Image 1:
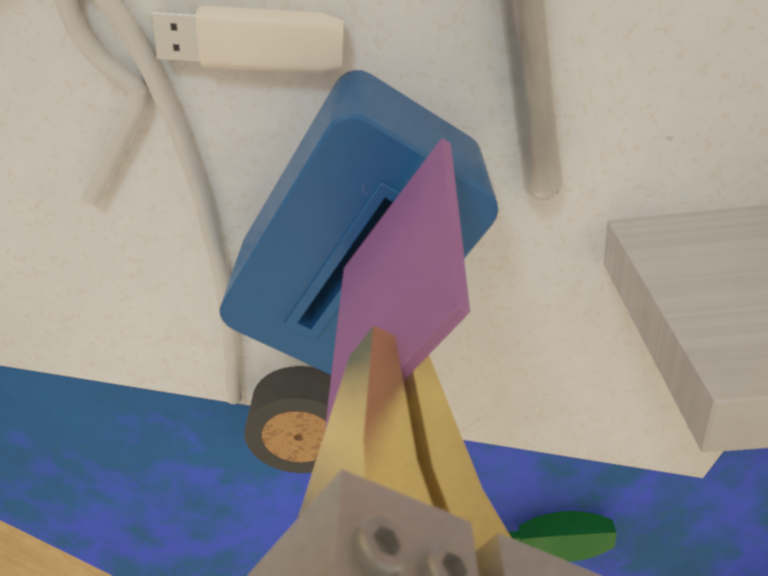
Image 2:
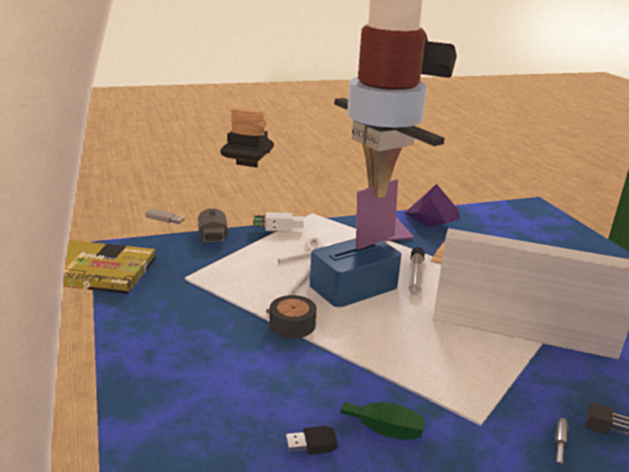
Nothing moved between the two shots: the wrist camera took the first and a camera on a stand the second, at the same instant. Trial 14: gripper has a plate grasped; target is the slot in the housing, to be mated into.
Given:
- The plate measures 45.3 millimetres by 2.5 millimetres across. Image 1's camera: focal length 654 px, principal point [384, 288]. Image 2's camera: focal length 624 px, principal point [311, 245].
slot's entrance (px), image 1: [345, 268]
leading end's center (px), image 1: [393, 209]
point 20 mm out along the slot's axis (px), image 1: [341, 312]
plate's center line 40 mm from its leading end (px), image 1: [390, 315]
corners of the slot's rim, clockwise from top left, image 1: [385, 197], [400, 206], [311, 330], [297, 323]
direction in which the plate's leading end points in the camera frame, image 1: [0.02, -0.63, 0.78]
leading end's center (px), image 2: [375, 242]
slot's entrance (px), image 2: [355, 250]
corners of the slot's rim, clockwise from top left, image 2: [333, 254], [373, 243], [376, 245], [336, 257]
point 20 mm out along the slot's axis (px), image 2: [357, 230]
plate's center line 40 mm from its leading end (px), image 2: [377, 204]
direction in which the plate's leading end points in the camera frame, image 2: [0.01, 0.86, 0.52]
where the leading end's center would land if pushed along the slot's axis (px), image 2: [375, 244]
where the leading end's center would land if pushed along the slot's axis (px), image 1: [393, 204]
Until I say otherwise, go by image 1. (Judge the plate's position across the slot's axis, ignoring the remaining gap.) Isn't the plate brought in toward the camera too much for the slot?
Yes
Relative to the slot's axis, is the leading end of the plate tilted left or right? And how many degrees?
right, 1.3°
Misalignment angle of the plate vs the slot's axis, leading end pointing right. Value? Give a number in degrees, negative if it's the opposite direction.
+1.3
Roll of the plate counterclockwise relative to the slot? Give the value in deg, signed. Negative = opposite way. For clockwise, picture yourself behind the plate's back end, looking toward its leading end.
0.0
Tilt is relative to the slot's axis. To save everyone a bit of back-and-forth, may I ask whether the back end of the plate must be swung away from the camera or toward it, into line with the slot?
Toward
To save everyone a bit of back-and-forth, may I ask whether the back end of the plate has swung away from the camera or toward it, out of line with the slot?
Away
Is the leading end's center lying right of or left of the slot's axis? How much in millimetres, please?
right, 12 mm
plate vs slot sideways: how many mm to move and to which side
12 mm, left
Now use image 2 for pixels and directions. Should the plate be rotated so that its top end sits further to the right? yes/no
yes
